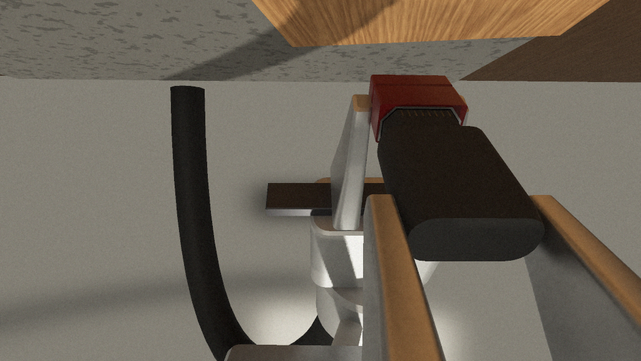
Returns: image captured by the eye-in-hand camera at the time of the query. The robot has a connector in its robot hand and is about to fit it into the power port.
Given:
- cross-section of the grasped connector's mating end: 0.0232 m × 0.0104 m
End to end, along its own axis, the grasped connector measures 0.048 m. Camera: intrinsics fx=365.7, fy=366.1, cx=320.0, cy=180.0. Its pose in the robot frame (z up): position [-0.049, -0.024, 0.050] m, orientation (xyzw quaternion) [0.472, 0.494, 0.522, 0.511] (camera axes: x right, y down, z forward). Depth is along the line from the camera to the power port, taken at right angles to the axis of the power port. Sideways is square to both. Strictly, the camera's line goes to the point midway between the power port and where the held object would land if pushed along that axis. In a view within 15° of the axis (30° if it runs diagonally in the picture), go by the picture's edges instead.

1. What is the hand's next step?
It's lined up and straight, so slide it straight in.
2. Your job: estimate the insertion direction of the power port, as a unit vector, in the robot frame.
[0.82, 0.00, -0.57]
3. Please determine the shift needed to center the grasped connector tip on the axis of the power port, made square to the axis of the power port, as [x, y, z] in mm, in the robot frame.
[0.0, 0.0, 0.0]
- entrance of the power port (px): (420, 124)
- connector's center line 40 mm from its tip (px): (462, 215)
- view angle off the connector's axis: 34°
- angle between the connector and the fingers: 9°
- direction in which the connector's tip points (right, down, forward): [-0.02, -0.62, 0.78]
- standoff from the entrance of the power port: 0.1 mm
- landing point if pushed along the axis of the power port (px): (420, 124)
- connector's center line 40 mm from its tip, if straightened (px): (462, 215)
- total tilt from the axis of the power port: 0°
